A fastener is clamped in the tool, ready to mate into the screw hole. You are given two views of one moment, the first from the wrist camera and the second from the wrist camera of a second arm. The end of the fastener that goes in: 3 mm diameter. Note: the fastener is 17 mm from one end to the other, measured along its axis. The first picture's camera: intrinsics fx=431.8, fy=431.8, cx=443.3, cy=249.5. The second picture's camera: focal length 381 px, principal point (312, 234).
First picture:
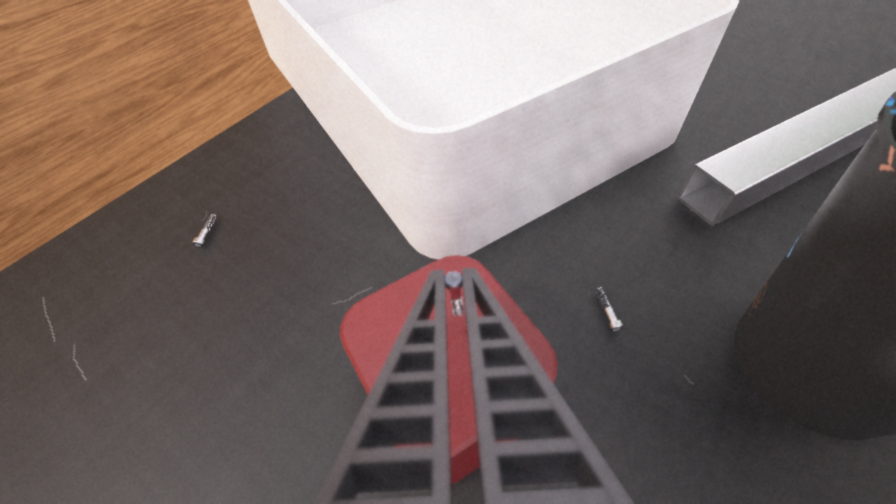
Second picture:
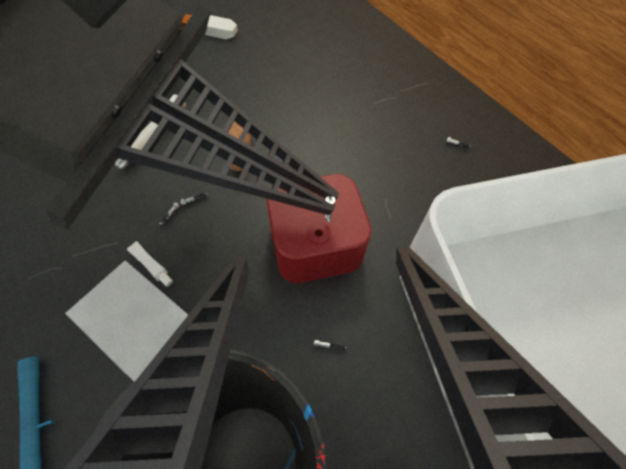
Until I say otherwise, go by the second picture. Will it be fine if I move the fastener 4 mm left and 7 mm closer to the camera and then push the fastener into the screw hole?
Not yet. Tilt the fastener's back end 3 degrees closer to the camera, pivoting on its tip. Then make that move, and push it straight in.
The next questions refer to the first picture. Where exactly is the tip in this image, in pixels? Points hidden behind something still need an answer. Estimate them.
(458, 311)
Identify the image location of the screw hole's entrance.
(487, 323)
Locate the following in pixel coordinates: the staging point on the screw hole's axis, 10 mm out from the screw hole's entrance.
(488, 305)
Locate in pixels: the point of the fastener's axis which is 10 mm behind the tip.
(455, 292)
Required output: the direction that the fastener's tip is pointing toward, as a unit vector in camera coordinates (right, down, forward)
[0.10, 0.61, 0.79]
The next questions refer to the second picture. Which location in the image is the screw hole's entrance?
(318, 232)
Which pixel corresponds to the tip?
(328, 219)
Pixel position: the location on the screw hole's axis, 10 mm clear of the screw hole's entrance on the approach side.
(319, 222)
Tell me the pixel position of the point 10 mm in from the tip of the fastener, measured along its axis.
(329, 207)
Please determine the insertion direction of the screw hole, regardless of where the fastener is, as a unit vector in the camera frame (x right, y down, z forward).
[-0.01, 0.48, 0.87]
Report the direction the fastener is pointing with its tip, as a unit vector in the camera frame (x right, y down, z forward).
[-0.03, 0.53, 0.85]
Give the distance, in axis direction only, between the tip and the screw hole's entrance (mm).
2
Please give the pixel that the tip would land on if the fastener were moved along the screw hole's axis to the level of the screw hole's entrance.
(328, 221)
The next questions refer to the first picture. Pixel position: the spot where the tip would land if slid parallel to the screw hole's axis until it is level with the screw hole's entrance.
(458, 316)
